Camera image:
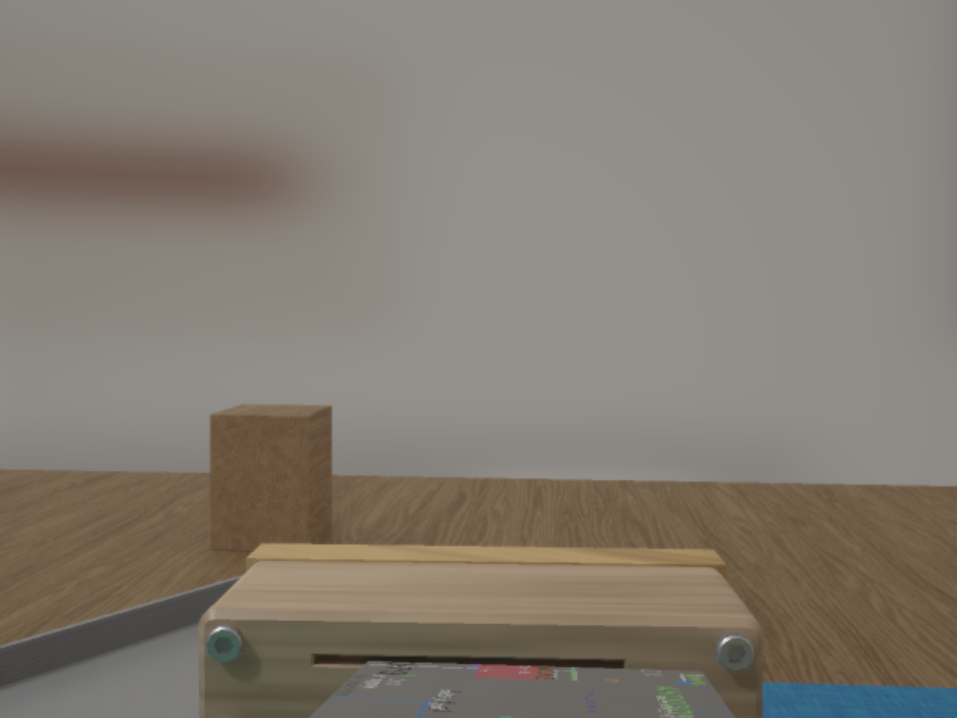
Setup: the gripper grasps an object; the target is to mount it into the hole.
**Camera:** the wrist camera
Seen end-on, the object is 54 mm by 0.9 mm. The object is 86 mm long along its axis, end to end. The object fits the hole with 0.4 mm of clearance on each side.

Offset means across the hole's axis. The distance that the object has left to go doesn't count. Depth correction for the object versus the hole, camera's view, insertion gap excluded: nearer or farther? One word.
farther
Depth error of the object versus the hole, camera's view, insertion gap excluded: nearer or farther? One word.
nearer
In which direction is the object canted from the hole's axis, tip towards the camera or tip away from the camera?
away
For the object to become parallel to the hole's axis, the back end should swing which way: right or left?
right
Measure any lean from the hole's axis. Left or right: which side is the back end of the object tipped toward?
Left
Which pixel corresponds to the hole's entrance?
(468, 663)
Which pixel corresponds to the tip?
(532, 668)
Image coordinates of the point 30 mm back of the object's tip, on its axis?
(526, 710)
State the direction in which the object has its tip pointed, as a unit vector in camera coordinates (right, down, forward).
[0.08, 0.11, 0.99]
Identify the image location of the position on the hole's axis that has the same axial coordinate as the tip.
(464, 691)
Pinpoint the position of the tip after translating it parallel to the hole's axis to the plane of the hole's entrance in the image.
(531, 641)
